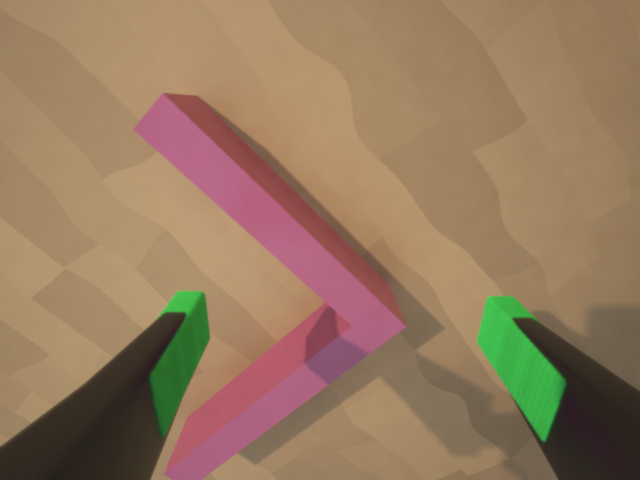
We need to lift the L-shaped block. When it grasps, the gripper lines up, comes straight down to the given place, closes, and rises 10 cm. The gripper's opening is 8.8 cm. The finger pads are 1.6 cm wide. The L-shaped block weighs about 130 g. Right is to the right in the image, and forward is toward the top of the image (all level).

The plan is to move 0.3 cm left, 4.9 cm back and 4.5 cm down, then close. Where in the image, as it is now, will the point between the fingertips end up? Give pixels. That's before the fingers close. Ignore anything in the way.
(330, 348)

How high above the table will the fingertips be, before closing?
1.6 cm

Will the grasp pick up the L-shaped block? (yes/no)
yes

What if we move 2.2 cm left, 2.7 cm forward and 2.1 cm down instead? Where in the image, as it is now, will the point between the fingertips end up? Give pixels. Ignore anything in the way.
(281, 219)

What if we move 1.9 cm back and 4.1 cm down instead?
(337, 300)

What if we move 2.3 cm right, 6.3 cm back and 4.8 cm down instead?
(380, 367)

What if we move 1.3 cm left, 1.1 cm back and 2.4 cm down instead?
(308, 306)

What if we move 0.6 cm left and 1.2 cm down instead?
(327, 298)

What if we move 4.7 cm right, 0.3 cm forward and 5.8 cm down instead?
(434, 241)

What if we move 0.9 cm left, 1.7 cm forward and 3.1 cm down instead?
(317, 235)
